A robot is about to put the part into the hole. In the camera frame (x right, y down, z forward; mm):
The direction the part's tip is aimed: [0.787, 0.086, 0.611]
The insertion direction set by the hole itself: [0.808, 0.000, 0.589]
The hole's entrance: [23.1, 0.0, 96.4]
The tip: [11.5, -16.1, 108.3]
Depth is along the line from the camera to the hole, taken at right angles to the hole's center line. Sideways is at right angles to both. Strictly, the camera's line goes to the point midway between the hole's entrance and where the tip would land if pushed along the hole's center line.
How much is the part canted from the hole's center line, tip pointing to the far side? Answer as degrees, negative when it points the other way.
1
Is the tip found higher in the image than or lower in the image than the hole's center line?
higher
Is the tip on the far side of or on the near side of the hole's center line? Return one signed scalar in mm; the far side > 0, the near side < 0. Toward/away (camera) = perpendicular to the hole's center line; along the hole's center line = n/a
18.2
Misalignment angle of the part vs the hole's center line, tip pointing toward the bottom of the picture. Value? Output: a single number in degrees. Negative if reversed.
5
